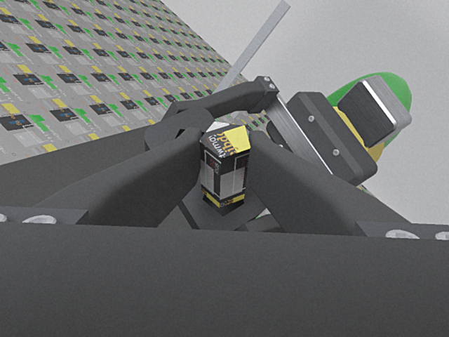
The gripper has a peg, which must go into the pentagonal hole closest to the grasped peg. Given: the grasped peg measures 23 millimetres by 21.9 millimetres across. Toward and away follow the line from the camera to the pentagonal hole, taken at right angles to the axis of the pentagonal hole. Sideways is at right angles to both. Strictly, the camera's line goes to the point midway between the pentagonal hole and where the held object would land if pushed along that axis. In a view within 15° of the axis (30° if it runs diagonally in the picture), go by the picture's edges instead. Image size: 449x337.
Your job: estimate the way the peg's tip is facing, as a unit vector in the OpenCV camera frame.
[-0.03, 0.64, 0.77]

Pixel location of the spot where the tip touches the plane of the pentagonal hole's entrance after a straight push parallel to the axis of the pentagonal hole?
(222, 192)

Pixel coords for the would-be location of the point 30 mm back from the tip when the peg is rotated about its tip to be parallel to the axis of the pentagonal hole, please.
(236, 166)

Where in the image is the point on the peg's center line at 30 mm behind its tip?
(225, 151)

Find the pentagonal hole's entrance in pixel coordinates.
(223, 194)

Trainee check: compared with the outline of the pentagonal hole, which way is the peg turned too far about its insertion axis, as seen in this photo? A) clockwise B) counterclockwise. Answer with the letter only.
A

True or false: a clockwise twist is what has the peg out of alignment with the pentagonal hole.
True

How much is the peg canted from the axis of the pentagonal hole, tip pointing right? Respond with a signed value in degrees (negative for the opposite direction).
16

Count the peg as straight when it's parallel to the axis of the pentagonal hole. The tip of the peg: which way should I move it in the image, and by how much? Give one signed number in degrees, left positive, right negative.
16°

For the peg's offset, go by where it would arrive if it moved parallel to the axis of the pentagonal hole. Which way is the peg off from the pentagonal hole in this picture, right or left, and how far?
Left, 1.6 mm

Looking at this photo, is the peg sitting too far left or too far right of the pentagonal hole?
It's sitting too far left.

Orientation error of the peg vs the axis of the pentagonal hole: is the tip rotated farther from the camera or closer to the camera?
Closer

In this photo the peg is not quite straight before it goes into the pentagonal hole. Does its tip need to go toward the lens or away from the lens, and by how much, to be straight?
Away from the lens, 10°

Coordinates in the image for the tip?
(223, 189)

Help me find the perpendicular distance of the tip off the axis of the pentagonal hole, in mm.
1.9 mm

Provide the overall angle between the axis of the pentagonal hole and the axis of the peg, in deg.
19°
